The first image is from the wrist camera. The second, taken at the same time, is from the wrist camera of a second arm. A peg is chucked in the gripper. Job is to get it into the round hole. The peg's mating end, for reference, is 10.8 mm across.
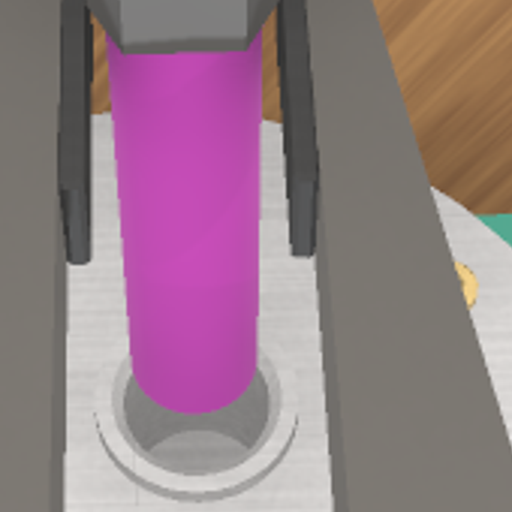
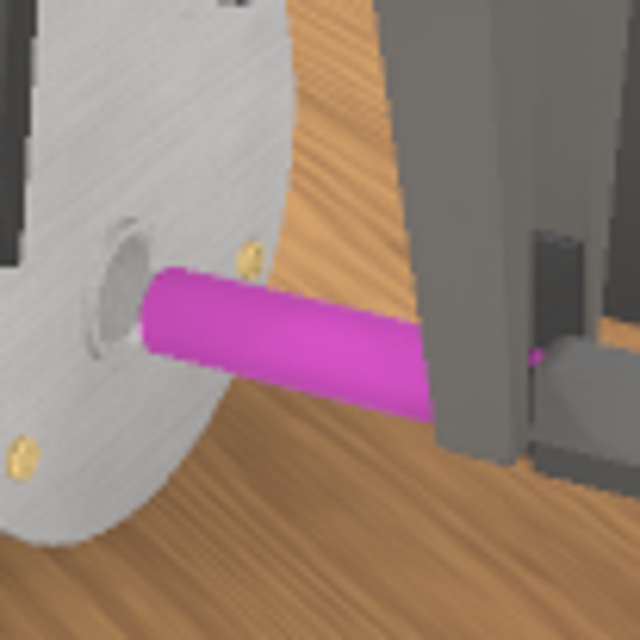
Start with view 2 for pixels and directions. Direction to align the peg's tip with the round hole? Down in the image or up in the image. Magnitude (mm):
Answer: up, 1 mm
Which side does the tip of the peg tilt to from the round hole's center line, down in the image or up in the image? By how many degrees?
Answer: 0°
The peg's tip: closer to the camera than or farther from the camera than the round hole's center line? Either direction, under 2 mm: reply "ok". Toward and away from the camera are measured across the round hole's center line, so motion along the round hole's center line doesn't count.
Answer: ok
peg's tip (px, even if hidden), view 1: [194, 358]
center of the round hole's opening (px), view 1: [196, 396]
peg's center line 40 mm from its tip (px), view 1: [185, 75]
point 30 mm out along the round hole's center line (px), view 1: [190, 203]
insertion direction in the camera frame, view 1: [0.03, 0.66, 0.75]
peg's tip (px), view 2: [160, 308]
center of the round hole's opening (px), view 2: [130, 292]
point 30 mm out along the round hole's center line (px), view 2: [347, 345]
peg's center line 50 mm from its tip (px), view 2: [537, 400]
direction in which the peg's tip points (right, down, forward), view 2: [-0.88, -0.12, 0.46]
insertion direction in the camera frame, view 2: [-0.88, -0.12, 0.46]
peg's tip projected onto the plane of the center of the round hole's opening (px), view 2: [131, 301]
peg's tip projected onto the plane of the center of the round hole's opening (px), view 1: [194, 382]
